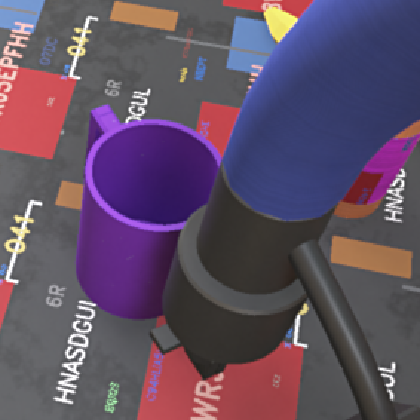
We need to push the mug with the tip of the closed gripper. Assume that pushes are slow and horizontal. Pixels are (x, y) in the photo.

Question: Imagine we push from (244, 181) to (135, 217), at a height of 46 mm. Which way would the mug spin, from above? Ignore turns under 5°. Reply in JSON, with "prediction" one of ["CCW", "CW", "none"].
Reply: {"prediction": "none"}
